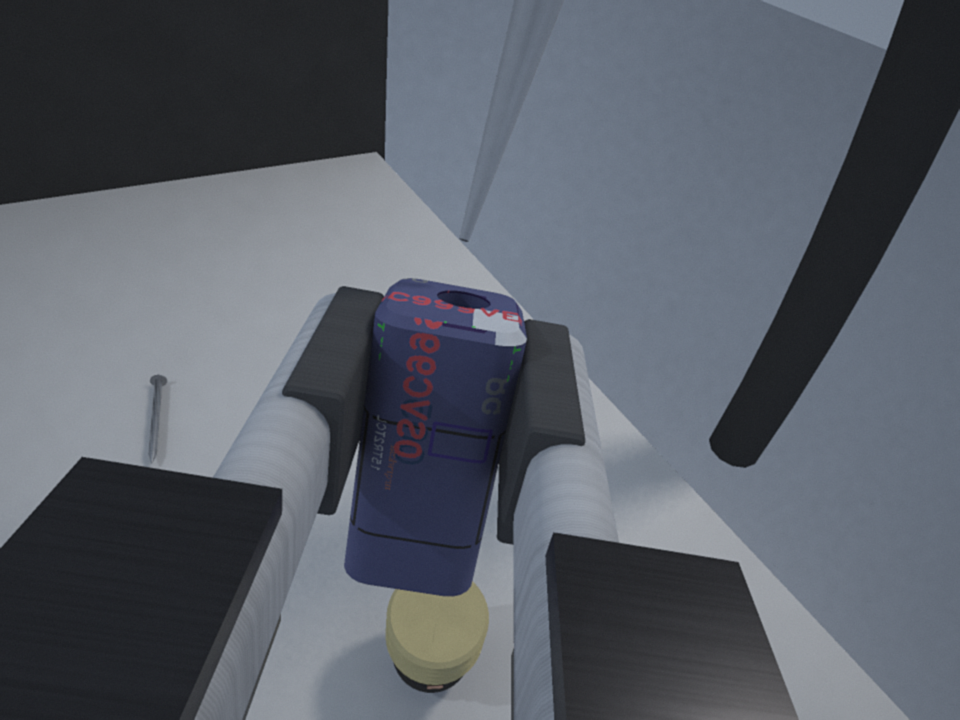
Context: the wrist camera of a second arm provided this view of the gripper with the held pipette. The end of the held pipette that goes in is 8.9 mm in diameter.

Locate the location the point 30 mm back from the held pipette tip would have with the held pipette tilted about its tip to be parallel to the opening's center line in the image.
(496, 53)
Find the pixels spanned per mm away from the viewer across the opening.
1.7
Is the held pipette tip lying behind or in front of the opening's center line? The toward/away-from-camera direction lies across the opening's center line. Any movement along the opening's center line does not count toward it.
behind
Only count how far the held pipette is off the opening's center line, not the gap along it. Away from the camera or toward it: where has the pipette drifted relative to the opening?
Away from it
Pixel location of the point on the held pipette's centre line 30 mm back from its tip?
(520, 59)
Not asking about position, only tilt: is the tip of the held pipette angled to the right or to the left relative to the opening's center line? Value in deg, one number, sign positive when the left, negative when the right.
7
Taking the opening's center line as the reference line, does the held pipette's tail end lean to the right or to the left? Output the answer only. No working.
right
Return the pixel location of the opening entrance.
(463, 299)
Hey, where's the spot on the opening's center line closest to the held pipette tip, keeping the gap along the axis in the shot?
(473, 248)
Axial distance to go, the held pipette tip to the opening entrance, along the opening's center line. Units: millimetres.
9.0 mm
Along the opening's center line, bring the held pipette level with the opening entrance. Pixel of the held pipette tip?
(455, 289)
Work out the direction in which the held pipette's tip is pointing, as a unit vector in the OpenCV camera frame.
[-0.30, 0.87, 0.38]
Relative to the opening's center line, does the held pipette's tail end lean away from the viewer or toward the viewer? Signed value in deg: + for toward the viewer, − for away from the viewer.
1
